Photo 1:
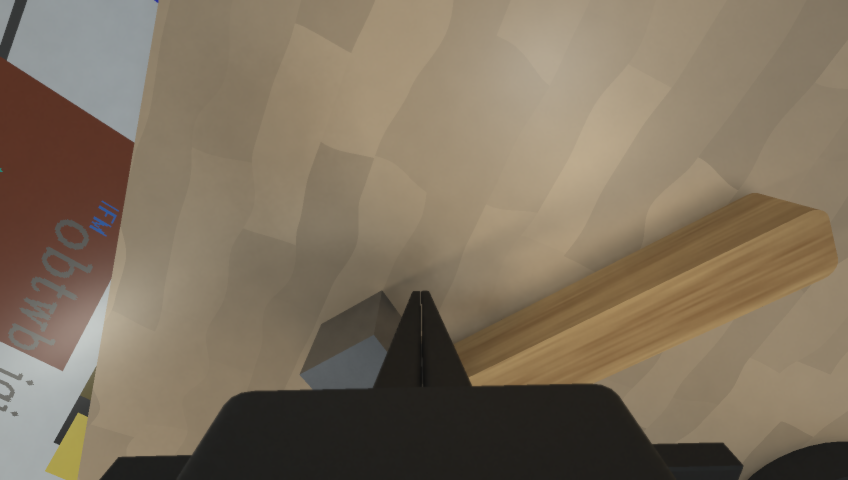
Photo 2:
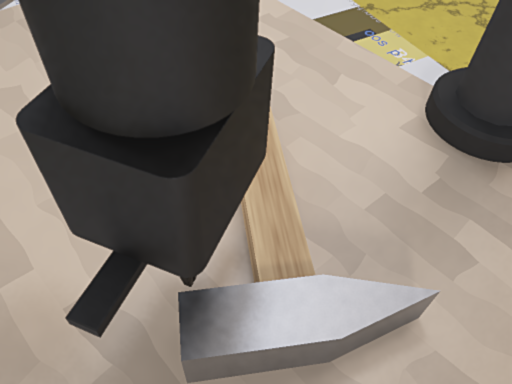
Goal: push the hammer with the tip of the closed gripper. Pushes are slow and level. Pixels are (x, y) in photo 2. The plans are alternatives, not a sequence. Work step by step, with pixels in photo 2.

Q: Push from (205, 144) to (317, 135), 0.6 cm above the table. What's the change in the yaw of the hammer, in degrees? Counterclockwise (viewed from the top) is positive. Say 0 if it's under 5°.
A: Center of mass: (283, 311)
Looking along the push, its line passes 13.1 cm left of the center of mass.
Pushing on the left turns it clockwise.
Answer: -25

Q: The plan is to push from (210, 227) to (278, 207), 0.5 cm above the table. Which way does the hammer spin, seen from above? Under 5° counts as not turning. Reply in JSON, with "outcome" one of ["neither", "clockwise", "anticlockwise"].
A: Center of mass: (283, 311)
Looking along the push, its line passes 6.7 cm left of the center of mass.
Pushing on the left turns it clockwise.
Answer: {"outcome": "clockwise"}

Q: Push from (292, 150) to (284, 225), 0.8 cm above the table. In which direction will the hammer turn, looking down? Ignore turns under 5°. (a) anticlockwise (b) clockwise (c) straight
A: Center of mass: (283, 311)
Looking along the push, its line passes 0.4 cm right of the center of mass.
The fingertip meets that side 74° from head-on, so it slides along it, and the force ends up right of the center of mass.
That turns it counterclockwise.
Answer: a

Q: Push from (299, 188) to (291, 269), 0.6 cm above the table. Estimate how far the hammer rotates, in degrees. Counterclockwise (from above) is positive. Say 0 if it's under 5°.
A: Center of mass: (283, 311)
Looking along the push, its line passes 0.2 cm left of the center of mass.
The fingertip meets that side 74° from head-on, so it slides along it, and the force ends up right of the center of mass.
That turns it counterclockwise.
Answer: 14

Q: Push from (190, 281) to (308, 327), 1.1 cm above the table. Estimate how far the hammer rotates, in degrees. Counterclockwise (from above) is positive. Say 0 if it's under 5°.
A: Center of mass: (283, 311)
Looking along the push, its line passes 0.1 cm right of the center of mass.
That leaves almost no lever to turn it.
Answer: 0

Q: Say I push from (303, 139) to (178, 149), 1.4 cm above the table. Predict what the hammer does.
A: Center of mass: (283, 311)
Looking along the push, its line passes 12.0 cm right of the center of mass.
Pushing on the right turns it counterclockwise.
Answer: It slides, and turns counterclockwise by about 30° (seen from above).

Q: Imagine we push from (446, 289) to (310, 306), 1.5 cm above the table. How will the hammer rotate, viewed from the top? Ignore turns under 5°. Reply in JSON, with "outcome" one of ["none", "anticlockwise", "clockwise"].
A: Center of mass: (283, 311)
Looking along the push, its line passes 0.1 cm right of the center of mass.
The fingertip meets that side 74° from head-on, so it slides along it, and the force ends up left of the center of mass.
That turns it clockwise.
Answer: {"outcome": "clockwise"}
